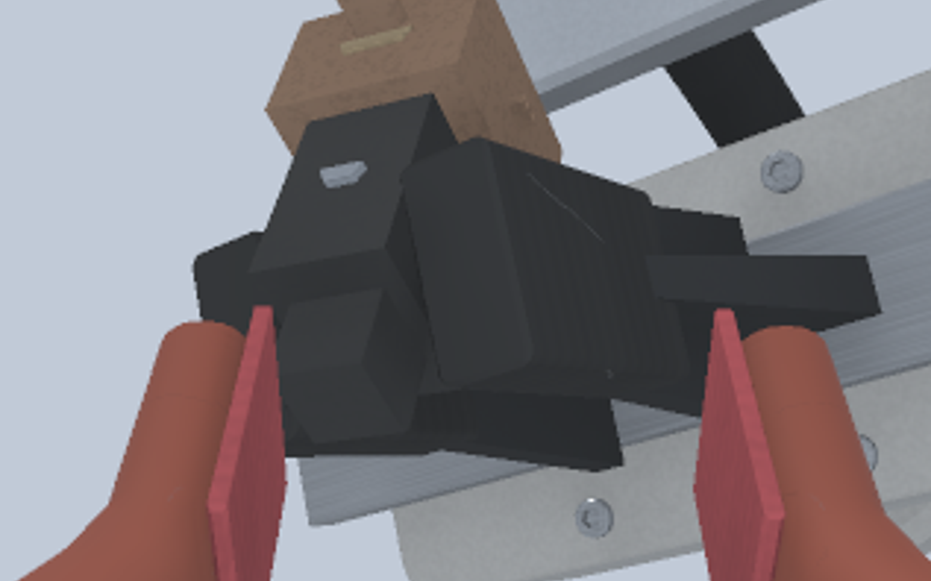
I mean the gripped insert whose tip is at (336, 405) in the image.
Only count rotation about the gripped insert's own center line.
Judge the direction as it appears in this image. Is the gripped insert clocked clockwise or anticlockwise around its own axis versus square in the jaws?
Clockwise
